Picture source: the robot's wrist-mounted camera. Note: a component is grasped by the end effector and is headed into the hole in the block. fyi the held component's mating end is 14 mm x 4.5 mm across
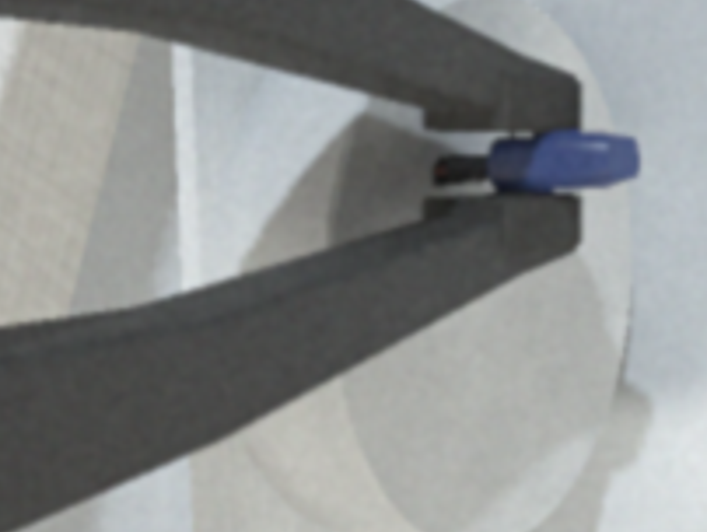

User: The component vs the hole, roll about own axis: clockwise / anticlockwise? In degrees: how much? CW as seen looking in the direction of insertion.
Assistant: clockwise, 1 deg

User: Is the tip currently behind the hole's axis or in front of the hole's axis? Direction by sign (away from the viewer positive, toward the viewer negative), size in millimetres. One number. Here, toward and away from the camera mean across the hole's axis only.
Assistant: 1

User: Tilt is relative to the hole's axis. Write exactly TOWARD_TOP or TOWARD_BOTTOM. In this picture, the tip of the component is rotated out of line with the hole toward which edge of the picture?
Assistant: TOWARD_BOTTOM
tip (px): [468, 168]
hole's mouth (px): [457, 169]
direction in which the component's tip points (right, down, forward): [-0.89, 0.07, 0.45]
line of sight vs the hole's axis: 55 deg
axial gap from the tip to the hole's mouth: 2 mm
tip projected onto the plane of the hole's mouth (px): [460, 169]
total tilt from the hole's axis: 3 deg
